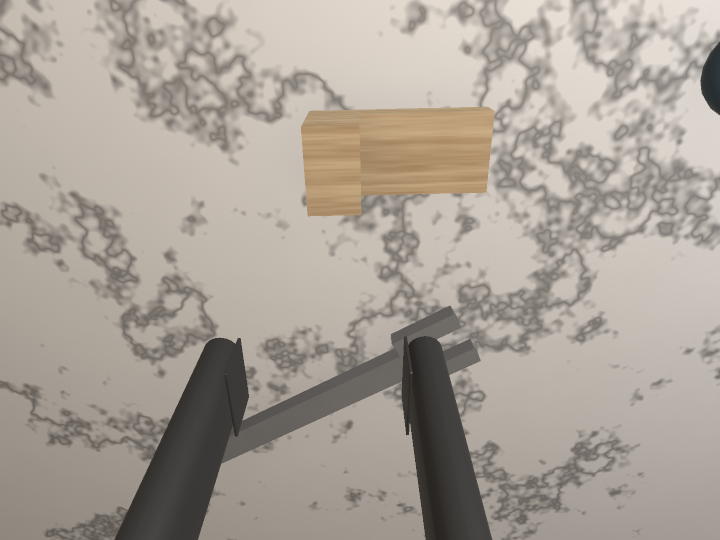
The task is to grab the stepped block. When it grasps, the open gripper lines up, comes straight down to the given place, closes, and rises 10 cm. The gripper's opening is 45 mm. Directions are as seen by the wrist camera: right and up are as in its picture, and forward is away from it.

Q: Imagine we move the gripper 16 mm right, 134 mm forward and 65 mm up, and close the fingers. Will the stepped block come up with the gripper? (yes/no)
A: no

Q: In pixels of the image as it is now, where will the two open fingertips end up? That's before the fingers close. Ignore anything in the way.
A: [330, 204] and [410, 203]

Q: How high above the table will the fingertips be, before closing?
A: 18 mm

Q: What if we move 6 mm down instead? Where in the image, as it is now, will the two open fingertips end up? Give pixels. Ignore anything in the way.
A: [245, 388] and [402, 387]

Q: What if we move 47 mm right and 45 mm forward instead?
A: [398, 343] and [516, 343]

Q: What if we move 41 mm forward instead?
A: [271, 345] and [392, 344]

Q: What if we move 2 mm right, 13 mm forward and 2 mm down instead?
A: [261, 364] and [404, 363]
